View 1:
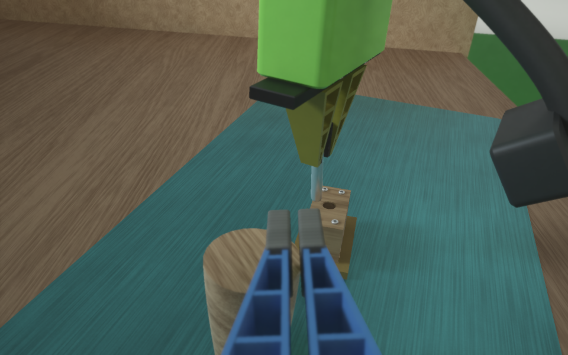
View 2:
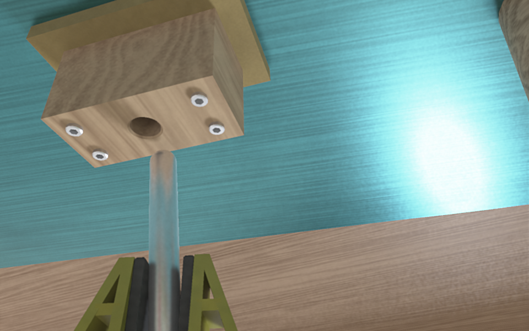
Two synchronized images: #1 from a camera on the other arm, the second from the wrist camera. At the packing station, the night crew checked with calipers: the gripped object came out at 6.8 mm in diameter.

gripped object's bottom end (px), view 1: (316, 200)
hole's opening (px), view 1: (329, 205)
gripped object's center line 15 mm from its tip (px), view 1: (317, 180)
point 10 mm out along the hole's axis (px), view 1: (330, 191)
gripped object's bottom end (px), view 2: (163, 152)
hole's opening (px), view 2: (145, 128)
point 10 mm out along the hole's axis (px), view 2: (140, 160)
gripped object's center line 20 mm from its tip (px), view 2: (163, 220)
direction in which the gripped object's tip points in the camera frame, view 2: [-0.14, -0.83, 0.54]
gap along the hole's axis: 2.2 mm
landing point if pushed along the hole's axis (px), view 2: (163, 145)
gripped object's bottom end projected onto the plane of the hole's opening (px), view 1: (316, 203)
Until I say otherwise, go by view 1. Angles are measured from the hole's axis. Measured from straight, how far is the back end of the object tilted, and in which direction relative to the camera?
4°, toward the camera
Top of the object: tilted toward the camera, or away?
Toward
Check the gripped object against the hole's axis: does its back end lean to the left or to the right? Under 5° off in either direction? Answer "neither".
neither
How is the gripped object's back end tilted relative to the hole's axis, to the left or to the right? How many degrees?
left, 4°
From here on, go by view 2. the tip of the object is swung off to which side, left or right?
left
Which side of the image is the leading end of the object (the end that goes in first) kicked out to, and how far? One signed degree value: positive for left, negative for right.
6°
